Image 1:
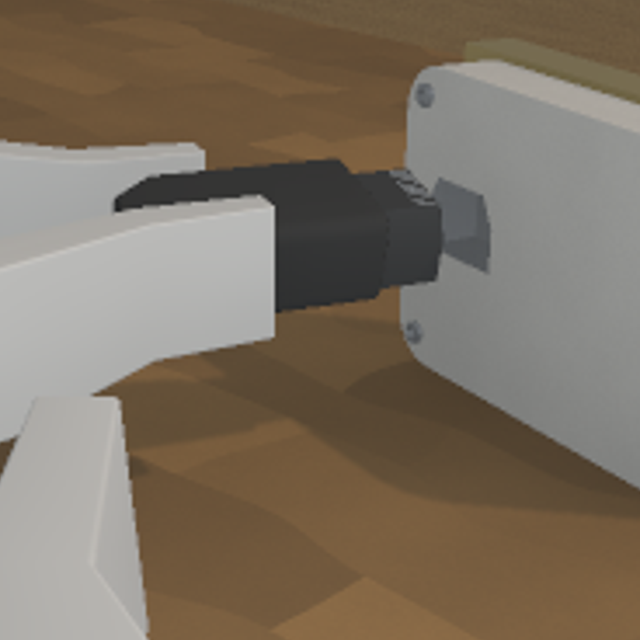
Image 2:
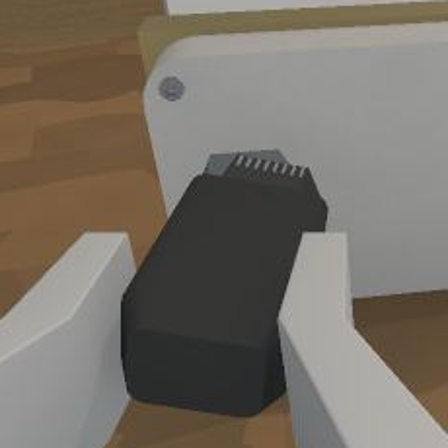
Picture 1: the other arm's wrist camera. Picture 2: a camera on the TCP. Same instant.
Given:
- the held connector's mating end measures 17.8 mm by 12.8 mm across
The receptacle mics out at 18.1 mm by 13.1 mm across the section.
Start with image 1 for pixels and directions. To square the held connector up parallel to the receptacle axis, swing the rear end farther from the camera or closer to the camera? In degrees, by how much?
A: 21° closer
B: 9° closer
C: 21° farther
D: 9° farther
B
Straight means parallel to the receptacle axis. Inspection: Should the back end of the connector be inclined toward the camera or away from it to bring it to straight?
The back end should be inclined 9° toward the camera.
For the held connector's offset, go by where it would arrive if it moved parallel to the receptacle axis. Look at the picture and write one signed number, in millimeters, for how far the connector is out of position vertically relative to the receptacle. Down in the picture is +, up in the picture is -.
-1.6 mm
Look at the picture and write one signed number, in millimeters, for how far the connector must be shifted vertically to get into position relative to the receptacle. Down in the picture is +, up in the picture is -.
+1.6 mm
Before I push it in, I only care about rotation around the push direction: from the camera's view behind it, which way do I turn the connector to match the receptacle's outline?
Counterclockwise
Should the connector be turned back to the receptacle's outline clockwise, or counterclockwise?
counterclockwise
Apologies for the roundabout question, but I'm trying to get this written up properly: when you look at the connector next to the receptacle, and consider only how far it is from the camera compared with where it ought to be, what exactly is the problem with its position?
It's too close to the camera
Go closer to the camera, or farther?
Farther.
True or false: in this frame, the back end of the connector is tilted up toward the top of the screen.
True
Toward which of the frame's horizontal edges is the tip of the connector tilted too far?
Toward the bottom edge
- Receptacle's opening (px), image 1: (458, 223)
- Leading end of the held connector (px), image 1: (419, 220)
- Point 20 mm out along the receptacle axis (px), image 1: (361, 239)
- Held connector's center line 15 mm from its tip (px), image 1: (335, 230)
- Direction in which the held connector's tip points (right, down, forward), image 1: [0.89, -0.16, 0.44]
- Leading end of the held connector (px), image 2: (270, 192)
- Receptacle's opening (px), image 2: (249, 182)
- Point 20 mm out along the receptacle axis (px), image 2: (242, 234)
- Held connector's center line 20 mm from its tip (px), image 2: (245, 252)
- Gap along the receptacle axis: 11.9 mm
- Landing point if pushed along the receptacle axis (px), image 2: (272, 164)
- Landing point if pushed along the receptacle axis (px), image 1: (476, 210)
